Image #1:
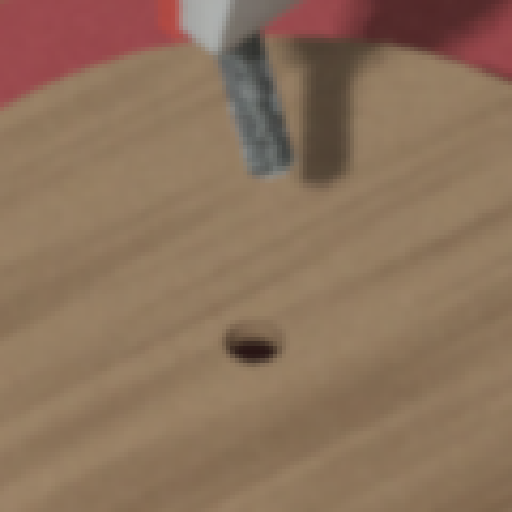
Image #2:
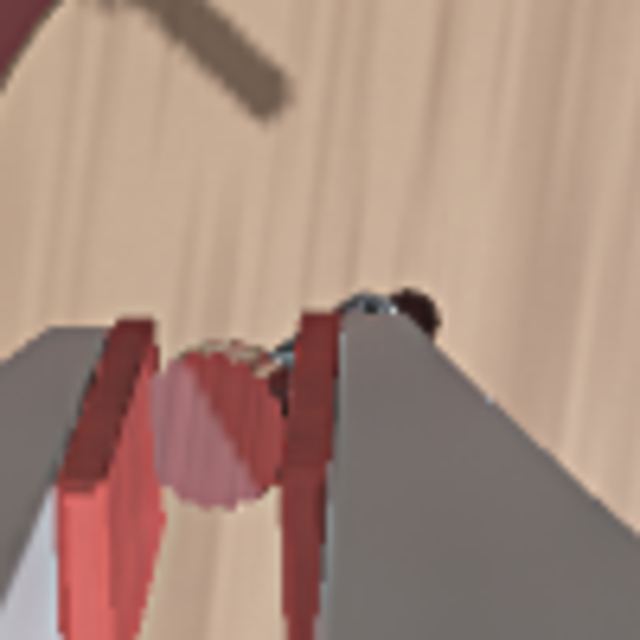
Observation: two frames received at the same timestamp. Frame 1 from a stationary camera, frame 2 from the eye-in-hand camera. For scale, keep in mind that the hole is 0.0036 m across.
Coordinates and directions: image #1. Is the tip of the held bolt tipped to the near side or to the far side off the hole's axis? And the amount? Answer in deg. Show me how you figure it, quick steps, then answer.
Tip at (271, 166)
10 mm back along its center line: (232, 20)
If it were straight, that would be at (273, 43)
The difference has a component of 29.4 px to the far side
At about 12.69 px/mm, that's 29.4 / 12.69 = 2.3 mm
Its rear end leans asin(2.3 / 10) = 13° that way, so its tip points to the near side
Answer: Near side, 13°
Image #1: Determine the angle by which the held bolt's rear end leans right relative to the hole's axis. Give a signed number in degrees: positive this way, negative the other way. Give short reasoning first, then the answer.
Tip at (271, 166)
10 mm back along its center line: (232, 20)
If it were straight, that would be at (273, 43)
The difference has a component of 40.7 px left
At about 17.77 px/mm, that's 40.7 / 17.77 = 2.3 mm
Its rear end leans asin(2.3 / 10) = 13° that way, so its tip points right
Answer: -13
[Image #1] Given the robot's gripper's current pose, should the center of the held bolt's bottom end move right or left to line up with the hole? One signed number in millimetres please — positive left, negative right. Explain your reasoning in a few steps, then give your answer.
Tip at (271, 166), hole at (254, 341)
Gap along the axis ≈ 11.5 mm
Pushed straight in, it lands at (270, 299)
Its miss has a component of 15.3 px right
Scale that way ≈ 16.87 px/mm
Offset = 15.3 / 16.87 = 0.9 mm
Answer: 0.9
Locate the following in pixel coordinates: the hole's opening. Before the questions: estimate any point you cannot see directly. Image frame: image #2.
(407, 321)
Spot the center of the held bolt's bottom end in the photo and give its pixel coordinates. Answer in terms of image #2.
(370, 318)
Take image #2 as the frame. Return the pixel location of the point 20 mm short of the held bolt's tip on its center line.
(219, 425)
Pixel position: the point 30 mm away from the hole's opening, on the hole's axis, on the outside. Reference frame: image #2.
(408, 480)
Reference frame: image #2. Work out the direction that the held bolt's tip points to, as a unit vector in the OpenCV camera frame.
[0.29, -0.06, 0.96]
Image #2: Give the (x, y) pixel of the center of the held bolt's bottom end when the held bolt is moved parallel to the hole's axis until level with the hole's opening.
(372, 268)
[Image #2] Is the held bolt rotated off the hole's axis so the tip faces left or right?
Right
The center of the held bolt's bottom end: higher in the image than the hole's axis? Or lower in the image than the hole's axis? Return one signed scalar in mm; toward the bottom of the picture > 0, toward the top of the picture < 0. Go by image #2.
-2.9
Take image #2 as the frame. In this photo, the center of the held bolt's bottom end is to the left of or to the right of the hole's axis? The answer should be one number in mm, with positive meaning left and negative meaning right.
1.9
